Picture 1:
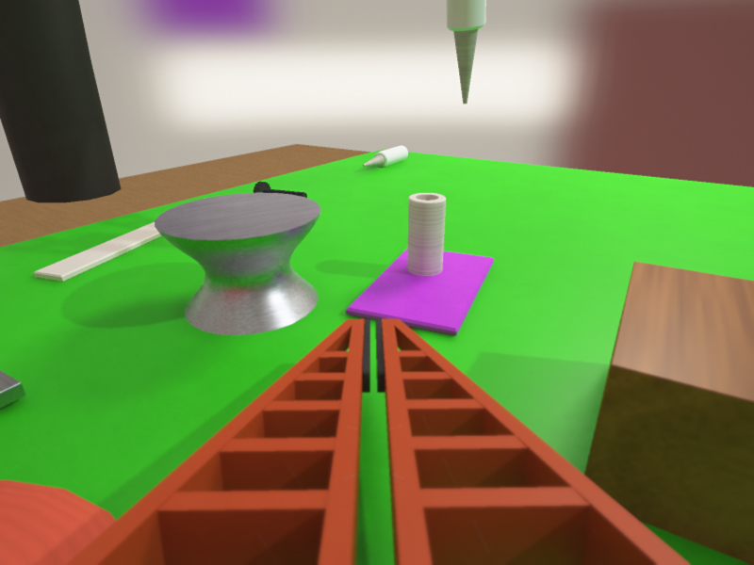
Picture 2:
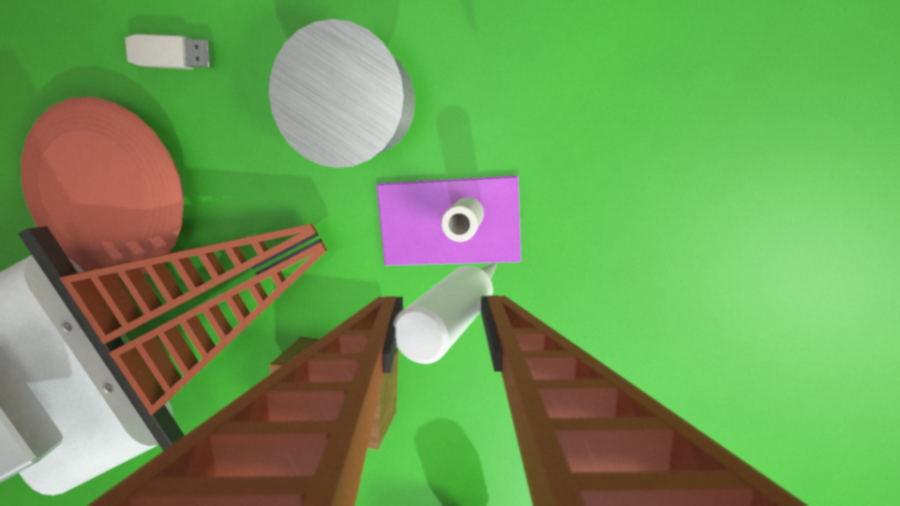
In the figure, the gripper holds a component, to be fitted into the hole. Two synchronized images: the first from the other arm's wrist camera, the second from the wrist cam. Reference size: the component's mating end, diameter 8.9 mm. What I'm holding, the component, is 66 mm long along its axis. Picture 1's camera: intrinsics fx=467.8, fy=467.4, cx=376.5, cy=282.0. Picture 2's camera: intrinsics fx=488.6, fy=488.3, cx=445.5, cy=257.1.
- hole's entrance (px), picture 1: [427, 197]
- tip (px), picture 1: [465, 103]
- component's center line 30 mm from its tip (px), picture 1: [465, 16]
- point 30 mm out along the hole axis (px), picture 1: [429, 118]
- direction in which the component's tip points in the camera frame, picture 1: [0.10, 0.81, 0.57]
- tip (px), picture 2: [494, 265]
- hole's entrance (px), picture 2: [459, 224]
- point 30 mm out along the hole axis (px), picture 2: [447, 238]
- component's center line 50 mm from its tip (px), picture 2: [442, 313]
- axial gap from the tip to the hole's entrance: 34.0 mm
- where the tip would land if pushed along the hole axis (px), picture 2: [499, 244]
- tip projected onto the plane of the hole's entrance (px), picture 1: [459, 189]
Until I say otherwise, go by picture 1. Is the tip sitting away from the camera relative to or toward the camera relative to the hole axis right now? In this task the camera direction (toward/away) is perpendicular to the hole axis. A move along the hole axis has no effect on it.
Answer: away
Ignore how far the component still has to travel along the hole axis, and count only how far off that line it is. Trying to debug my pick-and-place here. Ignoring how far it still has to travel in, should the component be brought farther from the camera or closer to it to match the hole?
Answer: Closer
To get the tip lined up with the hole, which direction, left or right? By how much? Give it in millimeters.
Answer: left, 13.0 mm
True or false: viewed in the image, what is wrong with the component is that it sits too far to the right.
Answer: True
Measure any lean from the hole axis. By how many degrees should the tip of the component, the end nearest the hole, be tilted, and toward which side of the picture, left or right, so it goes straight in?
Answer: 3.4° to the left
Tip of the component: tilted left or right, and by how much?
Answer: Right by 3.4°
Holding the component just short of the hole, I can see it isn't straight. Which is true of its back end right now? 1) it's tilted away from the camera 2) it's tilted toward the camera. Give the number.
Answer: 2
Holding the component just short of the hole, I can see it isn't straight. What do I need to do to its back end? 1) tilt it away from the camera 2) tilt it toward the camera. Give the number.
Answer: 1
